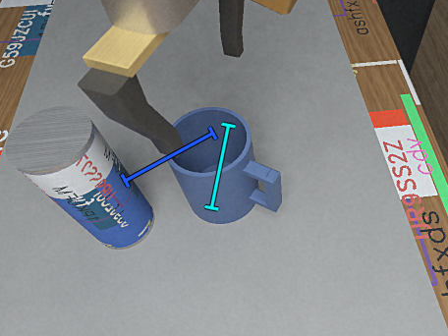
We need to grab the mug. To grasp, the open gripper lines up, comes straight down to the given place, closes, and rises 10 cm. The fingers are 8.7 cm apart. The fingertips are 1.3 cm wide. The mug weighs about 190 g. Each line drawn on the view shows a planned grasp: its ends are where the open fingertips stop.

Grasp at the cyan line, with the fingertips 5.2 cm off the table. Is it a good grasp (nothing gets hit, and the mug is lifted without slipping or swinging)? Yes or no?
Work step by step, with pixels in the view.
Open fingertips: (211, 207) and (228, 125)
Way in: clear.
The fingers overlap it by 3.4 cm from their tips.
Width at the pads: 6.9 cm
Once gripped, the pads press on it head-on.
Weight: about 190 g
Center of mass: (223, 174), 0.1 cm horizontally from the middle of where it's gripped
The pads can hold that.
Answer: Yes
